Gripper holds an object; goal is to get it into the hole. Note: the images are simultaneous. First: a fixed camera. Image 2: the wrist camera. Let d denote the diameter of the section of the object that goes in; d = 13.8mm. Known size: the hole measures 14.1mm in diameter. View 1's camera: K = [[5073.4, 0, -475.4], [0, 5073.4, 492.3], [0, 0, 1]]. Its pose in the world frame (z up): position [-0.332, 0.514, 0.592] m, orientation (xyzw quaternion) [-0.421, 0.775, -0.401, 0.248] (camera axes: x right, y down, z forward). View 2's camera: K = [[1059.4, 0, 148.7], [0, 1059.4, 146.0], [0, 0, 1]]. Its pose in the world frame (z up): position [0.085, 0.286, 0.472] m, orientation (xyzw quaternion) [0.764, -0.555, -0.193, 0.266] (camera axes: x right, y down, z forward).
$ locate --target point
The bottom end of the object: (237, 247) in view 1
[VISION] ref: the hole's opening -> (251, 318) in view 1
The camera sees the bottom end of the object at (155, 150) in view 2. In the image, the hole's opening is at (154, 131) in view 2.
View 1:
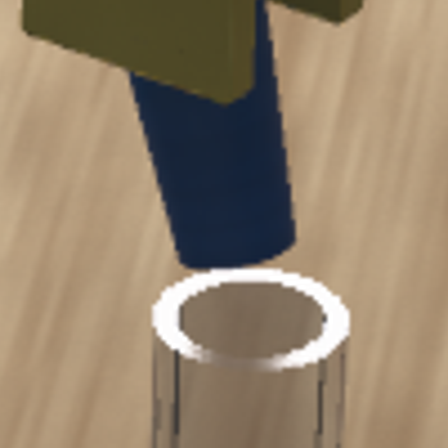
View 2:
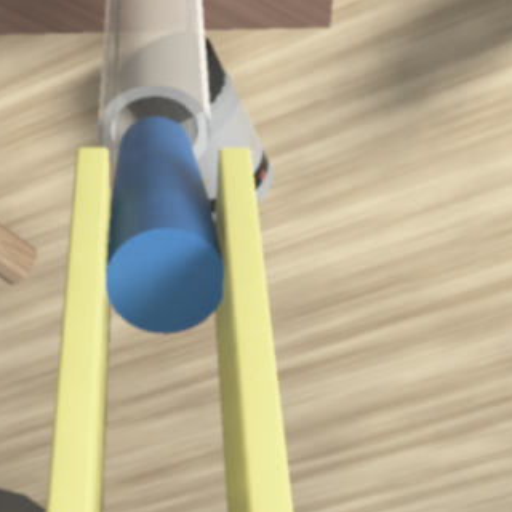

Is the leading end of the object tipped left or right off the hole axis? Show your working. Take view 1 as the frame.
Leading end at (237, 247)
10 mm back along its center line: (217, 149)
If it were straight, that would be at (240, 155)
The difference has a component of 23.2 px left
At about 10.85 px/mm, that's 23.2 / 10.85 = 2.1 mm
Its rear end leans asin(2.1 / 10) = 12° that way, so its leading end points right
Answer: Right
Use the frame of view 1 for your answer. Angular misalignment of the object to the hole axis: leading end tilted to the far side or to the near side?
Near side
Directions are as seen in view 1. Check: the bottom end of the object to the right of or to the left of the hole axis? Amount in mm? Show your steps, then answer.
Leading end at (237, 247), hole at (251, 318)
Gap along the axis ≈ 7.2 mm
Pushed straight in, it lands at (235, 312)
Its miss has a component of 16.4 px left
Scale that way ≈ 10.67 px/mm
Offset = 16.4 / 10.67 = 1.5 mm
Answer: Left, 1.5 mm
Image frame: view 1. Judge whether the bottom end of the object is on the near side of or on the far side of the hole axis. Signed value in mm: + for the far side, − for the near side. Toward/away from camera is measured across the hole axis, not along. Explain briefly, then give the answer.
View 1: leading end at (237, 247), hole at (251, 318)
View 2: leading end at (155, 150), hole at (154, 131)
Let g be the gap along the axis, d the offset away from view 1's camera, and s the offset to the right in view 1
s ≈ -1.5 mm
In view 1 it looks 6.6 mm out along the axis: 0.85 g + 0.53 d = 6.6
In view 2 it looks 0.0 mm across the axis (right is positive): 0.85 d + 0.53 s = 0.0
Solving: g = 7.2 mm, d = 0.9 mm
Answer: 0.9
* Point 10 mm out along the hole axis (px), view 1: (254, 227)
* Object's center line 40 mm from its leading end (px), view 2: (165, 278)
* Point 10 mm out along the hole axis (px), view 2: (155, 170)
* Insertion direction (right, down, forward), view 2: [0.00, -0.62, 0.78]
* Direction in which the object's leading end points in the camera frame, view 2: [-0.03, -0.39, 0.92]
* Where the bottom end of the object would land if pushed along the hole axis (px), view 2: (154, 122)
